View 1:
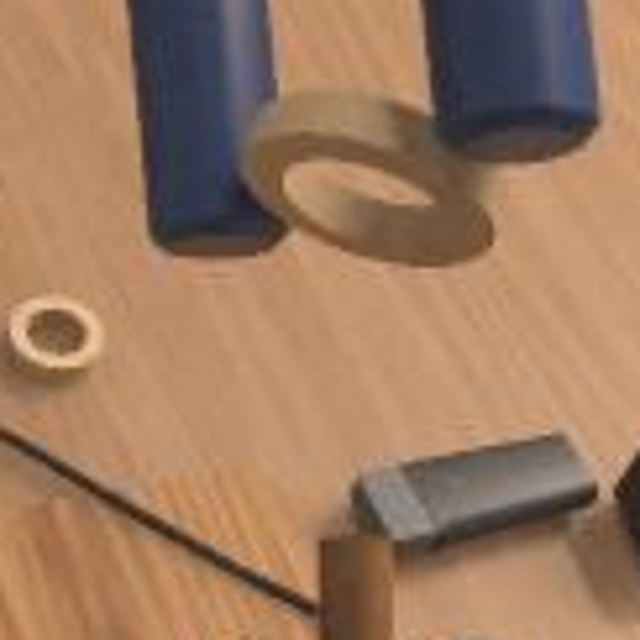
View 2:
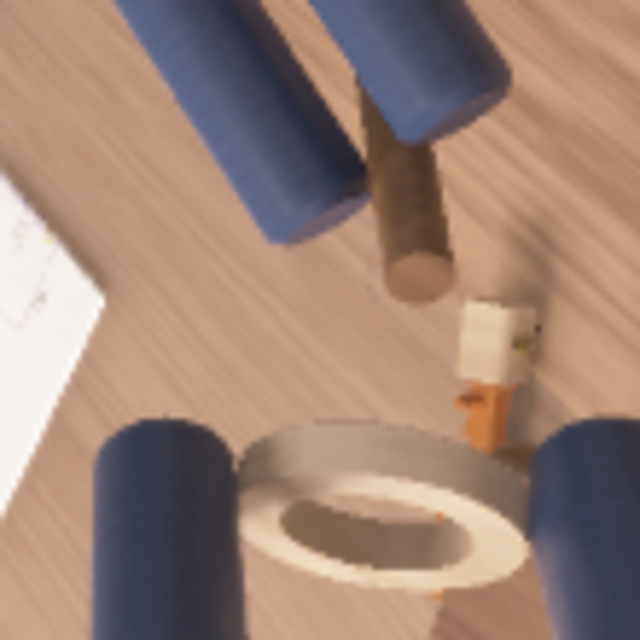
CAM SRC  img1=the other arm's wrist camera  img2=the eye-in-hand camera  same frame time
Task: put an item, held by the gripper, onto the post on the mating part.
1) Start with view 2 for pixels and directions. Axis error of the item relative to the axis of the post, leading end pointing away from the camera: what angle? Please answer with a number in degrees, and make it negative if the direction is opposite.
-15

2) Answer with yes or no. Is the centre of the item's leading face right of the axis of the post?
No

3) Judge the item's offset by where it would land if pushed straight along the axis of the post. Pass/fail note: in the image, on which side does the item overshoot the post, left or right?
Left

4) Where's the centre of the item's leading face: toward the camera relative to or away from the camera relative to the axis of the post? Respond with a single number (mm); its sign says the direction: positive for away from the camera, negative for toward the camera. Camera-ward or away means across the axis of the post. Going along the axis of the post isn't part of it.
-7

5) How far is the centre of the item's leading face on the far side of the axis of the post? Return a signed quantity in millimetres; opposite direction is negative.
-7

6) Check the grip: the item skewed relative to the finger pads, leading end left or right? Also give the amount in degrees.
11° right

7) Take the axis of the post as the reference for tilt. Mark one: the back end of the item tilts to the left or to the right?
left
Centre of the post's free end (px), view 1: (354, 541)
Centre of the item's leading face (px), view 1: (365, 205)
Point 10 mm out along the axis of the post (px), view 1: (352, 431)
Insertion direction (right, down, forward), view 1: [0.00, 0.99, -0.15]
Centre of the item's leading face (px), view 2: (383, 483)
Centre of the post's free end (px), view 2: (420, 279)
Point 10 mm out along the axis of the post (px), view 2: (433, 360)
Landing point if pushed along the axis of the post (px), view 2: (351, 237)
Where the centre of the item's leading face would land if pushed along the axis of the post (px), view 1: (371, 526)

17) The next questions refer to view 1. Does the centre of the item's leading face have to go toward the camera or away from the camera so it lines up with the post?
Away
